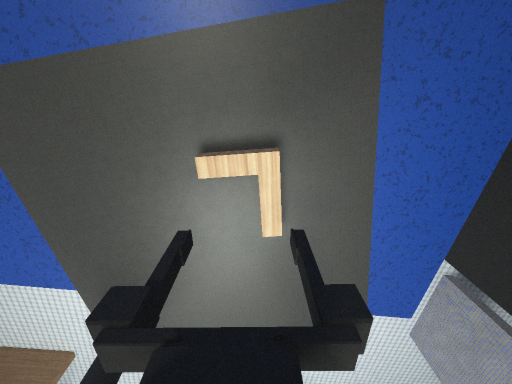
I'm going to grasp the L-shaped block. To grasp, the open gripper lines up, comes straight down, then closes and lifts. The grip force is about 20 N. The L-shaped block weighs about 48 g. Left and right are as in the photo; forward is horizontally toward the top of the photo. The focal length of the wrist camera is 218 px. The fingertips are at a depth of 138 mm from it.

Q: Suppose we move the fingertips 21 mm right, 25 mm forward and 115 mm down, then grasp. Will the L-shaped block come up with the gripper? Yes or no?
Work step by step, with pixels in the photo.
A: Open fingertips: (238, 156) and (295, 155)
Their height above the table: 14 mm
Way in: a finger hits the L-shaped block at (237, 154).
Answer: No

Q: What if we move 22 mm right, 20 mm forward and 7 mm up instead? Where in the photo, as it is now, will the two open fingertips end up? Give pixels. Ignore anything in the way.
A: (223, 214) and (332, 212)

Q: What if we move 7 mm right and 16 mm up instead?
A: (196, 253) and (306, 252)

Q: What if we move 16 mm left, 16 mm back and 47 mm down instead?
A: (190, 221) and (261, 220)

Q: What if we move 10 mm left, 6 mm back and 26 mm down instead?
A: (188, 223) and (270, 222)
